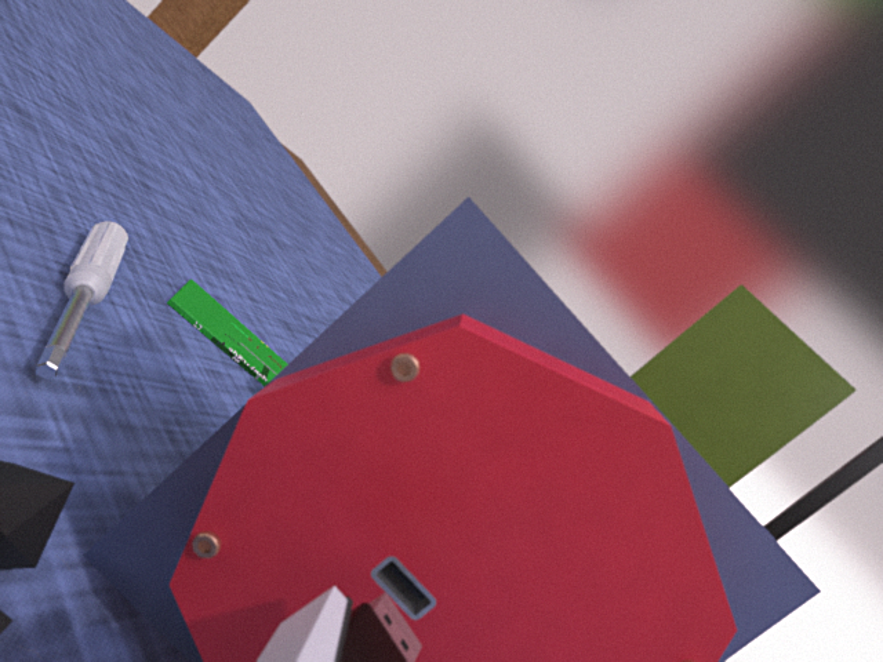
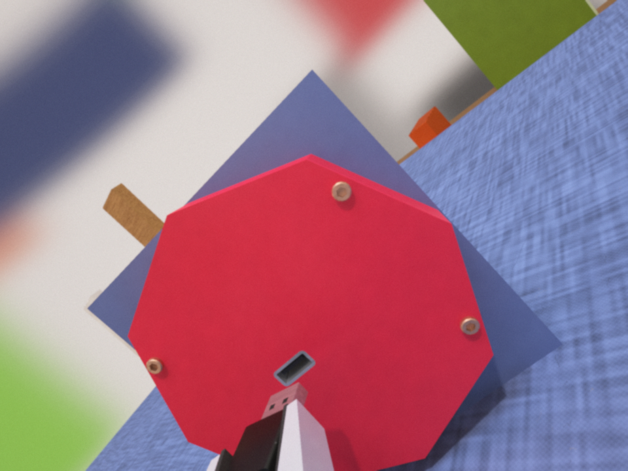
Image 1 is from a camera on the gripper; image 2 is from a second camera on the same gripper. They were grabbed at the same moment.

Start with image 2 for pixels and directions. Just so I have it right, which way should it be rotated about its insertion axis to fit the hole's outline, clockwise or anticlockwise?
Anticlockwise
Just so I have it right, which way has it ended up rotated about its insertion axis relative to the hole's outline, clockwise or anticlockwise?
Clockwise
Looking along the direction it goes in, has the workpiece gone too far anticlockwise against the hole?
No
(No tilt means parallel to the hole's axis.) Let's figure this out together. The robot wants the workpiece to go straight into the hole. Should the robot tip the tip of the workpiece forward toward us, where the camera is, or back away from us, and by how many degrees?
Back away from us, 10 degrees.
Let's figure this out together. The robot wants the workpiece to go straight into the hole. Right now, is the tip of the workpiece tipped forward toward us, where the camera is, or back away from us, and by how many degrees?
Forward toward us, 10 degrees.
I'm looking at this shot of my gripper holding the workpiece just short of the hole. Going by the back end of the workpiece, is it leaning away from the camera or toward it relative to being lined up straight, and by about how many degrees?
Away from the camera, 10°
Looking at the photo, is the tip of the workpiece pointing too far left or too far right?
It's pointing too far right.
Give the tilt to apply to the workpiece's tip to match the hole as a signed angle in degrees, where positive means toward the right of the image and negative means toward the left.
-7°
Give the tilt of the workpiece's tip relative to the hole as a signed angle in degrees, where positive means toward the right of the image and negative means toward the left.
+7°
